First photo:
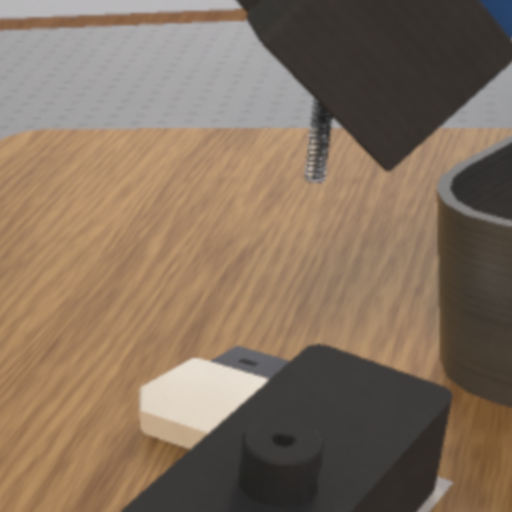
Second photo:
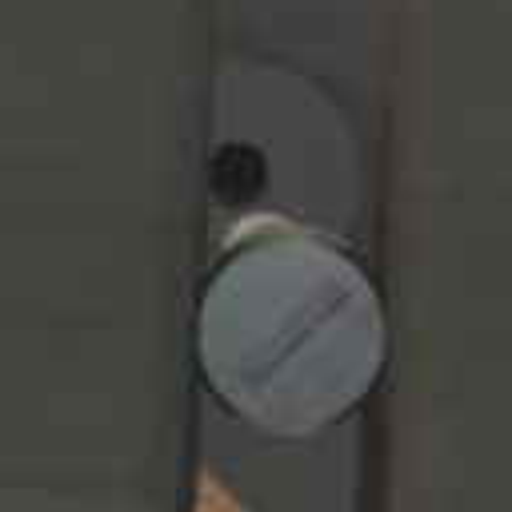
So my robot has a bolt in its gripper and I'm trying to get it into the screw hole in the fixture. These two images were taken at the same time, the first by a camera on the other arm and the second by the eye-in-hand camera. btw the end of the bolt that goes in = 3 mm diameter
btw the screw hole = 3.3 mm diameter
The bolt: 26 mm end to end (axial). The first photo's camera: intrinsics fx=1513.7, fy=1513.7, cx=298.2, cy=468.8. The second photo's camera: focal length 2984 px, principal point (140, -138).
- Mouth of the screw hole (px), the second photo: (237, 175)
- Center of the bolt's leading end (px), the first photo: (314, 179)
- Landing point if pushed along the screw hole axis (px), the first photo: (283, 439)
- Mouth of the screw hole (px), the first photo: (283, 439)
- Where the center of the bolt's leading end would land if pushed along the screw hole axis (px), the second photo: (237, 176)

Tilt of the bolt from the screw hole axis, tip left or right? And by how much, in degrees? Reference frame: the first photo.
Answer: 0°
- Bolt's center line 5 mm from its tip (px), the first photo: (318, 144)

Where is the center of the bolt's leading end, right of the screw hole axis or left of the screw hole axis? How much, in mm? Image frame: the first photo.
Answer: Right, 0.1 mm
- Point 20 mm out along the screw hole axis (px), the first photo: (297, 323)
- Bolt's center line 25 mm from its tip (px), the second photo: (290, 331)
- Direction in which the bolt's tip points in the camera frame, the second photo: [0.01, 0.04, 1.00]
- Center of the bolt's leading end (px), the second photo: (263, 252)
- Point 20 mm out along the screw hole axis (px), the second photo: (248, 205)
